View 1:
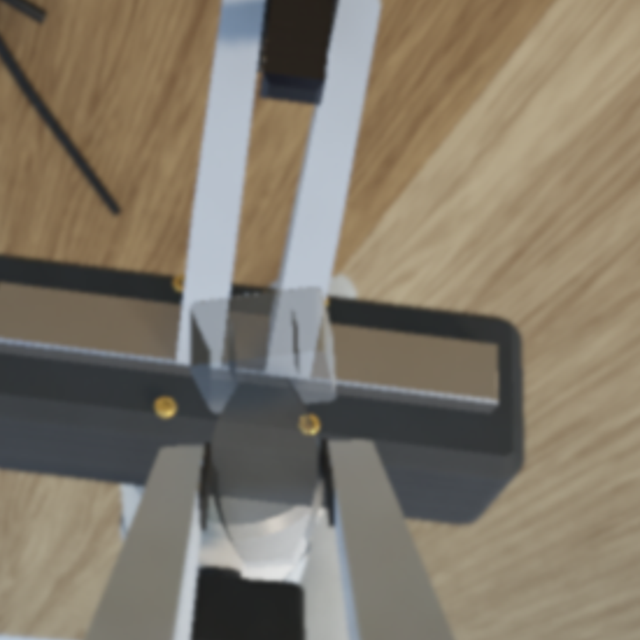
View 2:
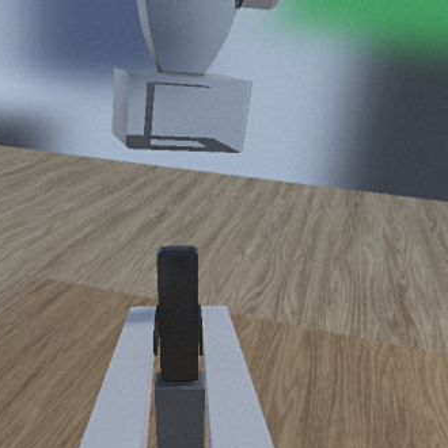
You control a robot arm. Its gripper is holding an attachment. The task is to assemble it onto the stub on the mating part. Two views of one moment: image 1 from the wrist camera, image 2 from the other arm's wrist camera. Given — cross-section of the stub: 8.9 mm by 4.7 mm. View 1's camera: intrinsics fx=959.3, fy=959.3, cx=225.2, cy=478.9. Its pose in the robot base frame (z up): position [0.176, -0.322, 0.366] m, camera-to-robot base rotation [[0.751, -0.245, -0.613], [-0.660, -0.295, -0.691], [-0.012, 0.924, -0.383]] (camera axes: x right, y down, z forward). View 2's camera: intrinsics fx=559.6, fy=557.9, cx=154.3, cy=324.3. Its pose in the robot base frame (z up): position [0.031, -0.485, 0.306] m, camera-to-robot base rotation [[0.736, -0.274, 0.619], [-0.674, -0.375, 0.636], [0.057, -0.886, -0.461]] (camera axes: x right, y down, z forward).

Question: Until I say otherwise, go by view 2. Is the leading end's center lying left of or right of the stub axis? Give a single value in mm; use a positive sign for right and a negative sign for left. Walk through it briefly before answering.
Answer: Leading end at (174, 143), stub at (177, 247)
Gap along the axis ≈ 25.0 mm
Pushed straight on, it lands at (177, 281)
Its miss has a component of 0.7 px left
Scale that way ≈ 4.97 px/mm
Offset = 0.7 / 4.97 = 0.1 mm
Answer: -0.1
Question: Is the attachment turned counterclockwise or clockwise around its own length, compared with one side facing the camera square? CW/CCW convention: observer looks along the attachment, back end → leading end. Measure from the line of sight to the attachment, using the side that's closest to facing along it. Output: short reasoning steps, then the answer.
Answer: Across its leading end, its midline runs from (118, 140) to (228, 145)
Square to the camera, that would run from (117, 138) to (231, 147)
So it's rolled about 16° counterclockwise
Answer: Counterclockwise
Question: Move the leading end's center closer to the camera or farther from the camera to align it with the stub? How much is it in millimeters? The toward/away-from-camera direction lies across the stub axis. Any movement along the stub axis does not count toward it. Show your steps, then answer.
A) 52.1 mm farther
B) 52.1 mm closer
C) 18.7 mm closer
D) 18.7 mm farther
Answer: View 2: leading end at (174, 143), stub at (177, 247)
View 1: leading end at (263, 320), stub at (291, 94)
Let g be the gap along the axis, d the offset away from view 2's camera, and s the offset to the right in view 2
s ≈ -0.1 mm
In view 2 it looks 17.3 mm out along the axis: 0.94 g + 0.33 d = 17.3
In view 1 it looks 31.0 mm out along the axis: 0.71 g - 0.71 d + 0.03 s = 31.0
Solving: g = 25.0 mm, d = -18.7 mm
Answer: D
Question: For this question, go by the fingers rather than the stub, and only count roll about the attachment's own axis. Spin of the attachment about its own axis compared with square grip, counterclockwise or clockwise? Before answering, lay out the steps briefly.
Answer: Across its leading end, its midline runs from (118, 140) to (228, 145)
Square in the fingers, that would run from (117, 139) to (230, 146)
So it's rolled about 9° counterclockwise
Answer: Counterclockwise
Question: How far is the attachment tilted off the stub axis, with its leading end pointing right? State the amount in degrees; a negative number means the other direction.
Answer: -6
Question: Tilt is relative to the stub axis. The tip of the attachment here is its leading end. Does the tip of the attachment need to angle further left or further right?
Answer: Further right
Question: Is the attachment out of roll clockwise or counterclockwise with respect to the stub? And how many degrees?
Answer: 16 deg counterclockwise
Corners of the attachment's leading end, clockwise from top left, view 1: (187, 301), (320, 283), (333, 338), (211, 353)
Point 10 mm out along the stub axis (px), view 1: (285, 151)
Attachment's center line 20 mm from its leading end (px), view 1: (266, 443)
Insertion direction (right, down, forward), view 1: [0.10, -0.92, 0.39]
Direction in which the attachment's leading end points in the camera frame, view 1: [-0.01, -0.92, 0.39]
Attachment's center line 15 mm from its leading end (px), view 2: (183, 42)
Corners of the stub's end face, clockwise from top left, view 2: (161, 246), (192, 245), (193, 249), (161, 250)
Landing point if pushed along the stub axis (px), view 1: (277, 185)
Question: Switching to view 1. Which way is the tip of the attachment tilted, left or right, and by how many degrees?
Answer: Left, 6 degrees
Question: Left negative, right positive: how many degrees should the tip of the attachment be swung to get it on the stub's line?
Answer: 6°
